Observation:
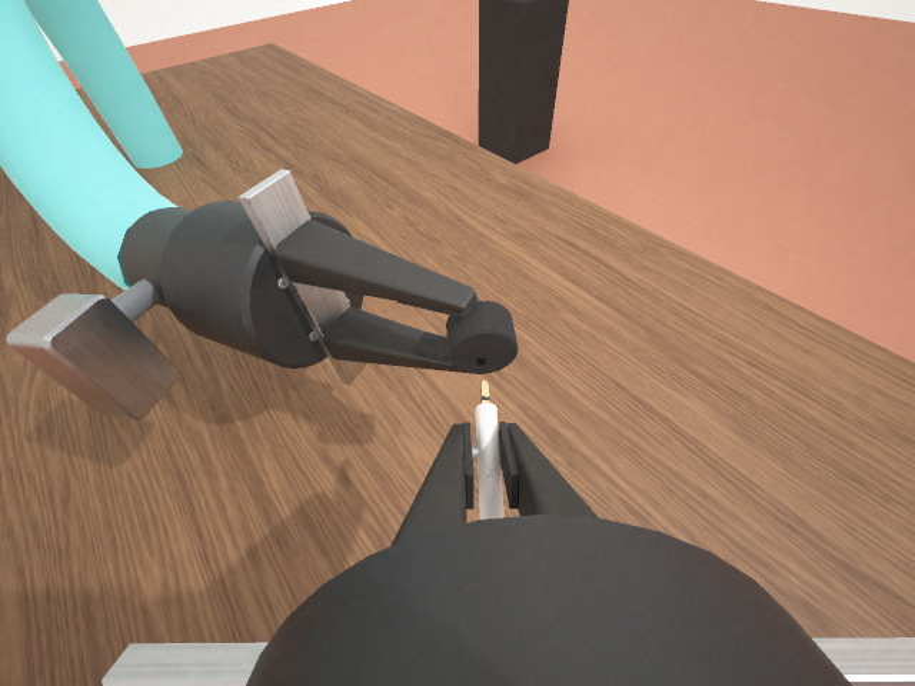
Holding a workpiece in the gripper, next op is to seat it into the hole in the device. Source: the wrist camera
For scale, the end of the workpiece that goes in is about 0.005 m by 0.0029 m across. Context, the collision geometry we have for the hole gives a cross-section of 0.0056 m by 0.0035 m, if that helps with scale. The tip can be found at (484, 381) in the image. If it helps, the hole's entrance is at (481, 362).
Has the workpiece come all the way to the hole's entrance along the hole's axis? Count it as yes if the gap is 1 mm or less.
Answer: No
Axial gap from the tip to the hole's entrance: 10 mm
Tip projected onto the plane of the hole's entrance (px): (481, 360)

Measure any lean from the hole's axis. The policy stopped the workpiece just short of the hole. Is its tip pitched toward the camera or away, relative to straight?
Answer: Its tip is pitched toward the camera.

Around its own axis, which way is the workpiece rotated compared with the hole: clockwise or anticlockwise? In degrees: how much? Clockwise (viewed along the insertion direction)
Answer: Hard to tell from this view: somewhere between 20.0° clockwise and 24.0° anticlockwise. A closer look or another angle would help.

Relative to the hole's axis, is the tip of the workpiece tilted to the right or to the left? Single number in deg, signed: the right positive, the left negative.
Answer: +4.0
